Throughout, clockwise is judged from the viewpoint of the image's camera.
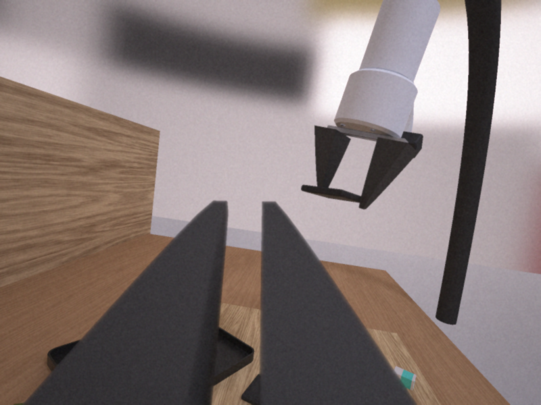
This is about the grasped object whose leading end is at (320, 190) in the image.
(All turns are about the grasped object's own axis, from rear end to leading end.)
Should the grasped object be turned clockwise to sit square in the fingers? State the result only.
Yes
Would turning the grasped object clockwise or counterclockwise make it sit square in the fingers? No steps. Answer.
Clockwise
